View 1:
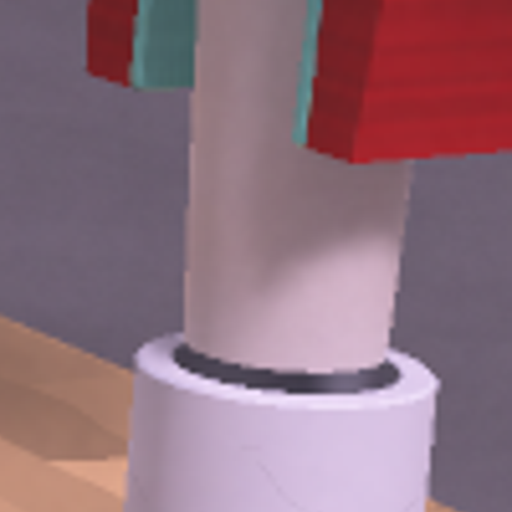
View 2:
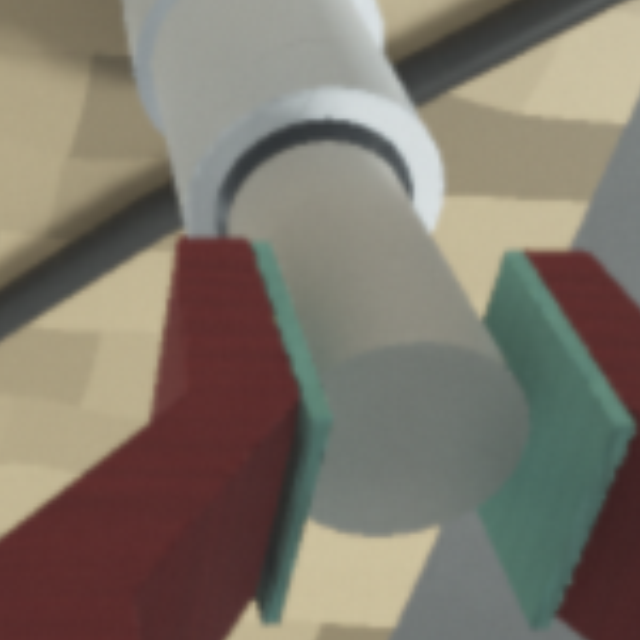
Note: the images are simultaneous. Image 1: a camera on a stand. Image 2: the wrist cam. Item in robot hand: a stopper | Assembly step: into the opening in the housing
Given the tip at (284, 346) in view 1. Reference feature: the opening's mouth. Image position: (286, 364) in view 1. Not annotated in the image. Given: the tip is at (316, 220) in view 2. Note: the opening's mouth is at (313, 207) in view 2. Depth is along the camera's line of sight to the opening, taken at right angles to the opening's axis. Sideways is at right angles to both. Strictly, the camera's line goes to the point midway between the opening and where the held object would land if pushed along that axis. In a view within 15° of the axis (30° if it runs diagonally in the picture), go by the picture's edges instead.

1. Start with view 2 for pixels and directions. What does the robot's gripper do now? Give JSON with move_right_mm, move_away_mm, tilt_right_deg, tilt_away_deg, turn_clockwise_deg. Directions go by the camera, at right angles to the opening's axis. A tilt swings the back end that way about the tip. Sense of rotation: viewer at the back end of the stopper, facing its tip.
{"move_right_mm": 0.2, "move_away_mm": -0.4, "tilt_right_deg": 0, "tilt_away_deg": 0, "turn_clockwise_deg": 0}
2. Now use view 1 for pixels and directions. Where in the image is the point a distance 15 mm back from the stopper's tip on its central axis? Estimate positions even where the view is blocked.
(300, 169)
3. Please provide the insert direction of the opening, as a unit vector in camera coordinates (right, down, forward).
[-0.05, 0.98, 0.22]
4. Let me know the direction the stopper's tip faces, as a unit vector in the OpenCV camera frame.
[-0.06, 0.98, 0.21]
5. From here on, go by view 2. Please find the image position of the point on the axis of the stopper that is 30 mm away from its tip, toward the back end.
(391, 423)
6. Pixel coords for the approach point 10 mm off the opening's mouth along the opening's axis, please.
(335, 265)
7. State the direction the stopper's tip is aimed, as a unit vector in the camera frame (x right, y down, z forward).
[-0.02, -0.59, 0.81]
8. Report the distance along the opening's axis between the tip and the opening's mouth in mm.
1.6 mm
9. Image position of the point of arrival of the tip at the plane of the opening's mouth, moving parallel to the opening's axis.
(312, 211)
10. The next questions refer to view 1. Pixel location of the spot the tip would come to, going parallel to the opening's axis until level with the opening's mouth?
(282, 365)
